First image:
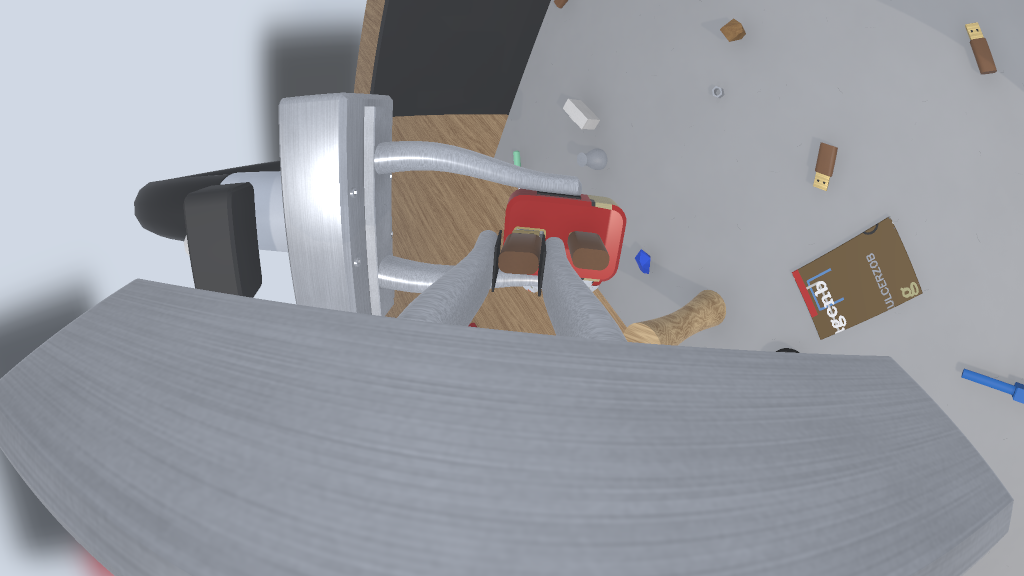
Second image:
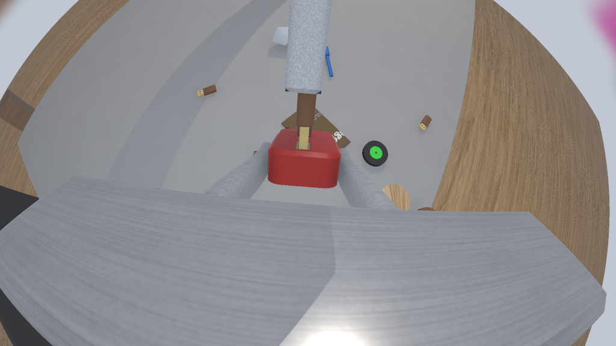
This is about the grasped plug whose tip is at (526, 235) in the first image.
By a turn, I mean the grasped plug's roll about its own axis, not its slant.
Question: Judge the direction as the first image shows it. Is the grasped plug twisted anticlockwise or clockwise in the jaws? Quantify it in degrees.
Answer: 4° anticlockwise

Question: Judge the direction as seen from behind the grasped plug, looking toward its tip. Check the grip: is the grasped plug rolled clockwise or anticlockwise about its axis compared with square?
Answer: anticlockwise

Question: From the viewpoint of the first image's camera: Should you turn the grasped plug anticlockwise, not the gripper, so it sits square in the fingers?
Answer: no
